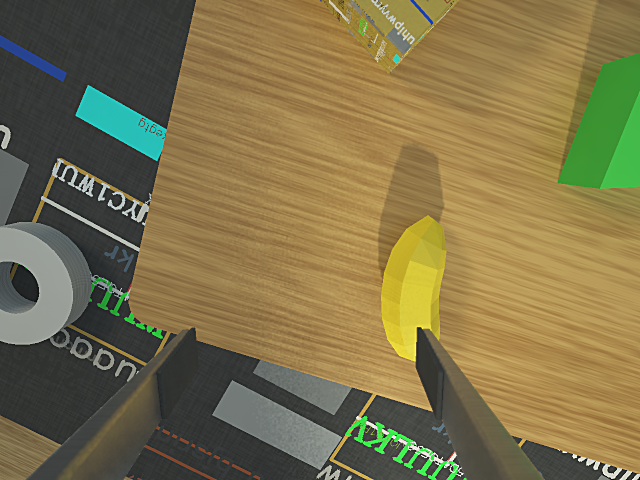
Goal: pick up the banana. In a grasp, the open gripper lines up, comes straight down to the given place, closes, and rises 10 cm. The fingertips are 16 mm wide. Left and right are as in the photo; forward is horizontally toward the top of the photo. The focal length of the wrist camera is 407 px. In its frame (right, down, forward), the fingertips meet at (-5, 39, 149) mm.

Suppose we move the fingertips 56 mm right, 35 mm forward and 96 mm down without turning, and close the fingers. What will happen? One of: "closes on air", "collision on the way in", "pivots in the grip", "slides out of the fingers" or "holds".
slides out of the fingers

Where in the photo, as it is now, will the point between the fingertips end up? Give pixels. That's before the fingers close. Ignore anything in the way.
(412, 214)

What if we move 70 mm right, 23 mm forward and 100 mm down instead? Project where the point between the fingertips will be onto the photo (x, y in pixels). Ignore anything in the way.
(434, 234)

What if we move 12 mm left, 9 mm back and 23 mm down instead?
(281, 340)

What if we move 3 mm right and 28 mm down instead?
(315, 317)

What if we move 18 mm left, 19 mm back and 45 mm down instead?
(275, 339)
